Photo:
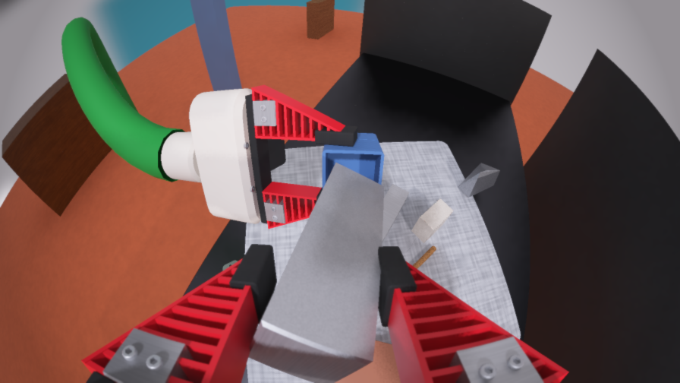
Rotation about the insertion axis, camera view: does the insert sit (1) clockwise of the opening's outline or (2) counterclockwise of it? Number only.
1

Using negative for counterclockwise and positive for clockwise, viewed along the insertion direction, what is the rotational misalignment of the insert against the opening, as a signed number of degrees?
+23°

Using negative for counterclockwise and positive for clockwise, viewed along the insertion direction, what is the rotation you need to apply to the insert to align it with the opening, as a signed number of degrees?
-23°

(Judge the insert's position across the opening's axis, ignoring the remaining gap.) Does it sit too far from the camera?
Yes.

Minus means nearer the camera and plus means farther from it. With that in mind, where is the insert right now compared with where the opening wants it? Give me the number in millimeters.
+2 mm

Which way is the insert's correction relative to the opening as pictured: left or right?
Right

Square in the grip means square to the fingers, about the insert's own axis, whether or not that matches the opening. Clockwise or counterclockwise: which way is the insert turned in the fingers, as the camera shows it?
clockwise

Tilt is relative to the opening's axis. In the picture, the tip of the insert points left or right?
right
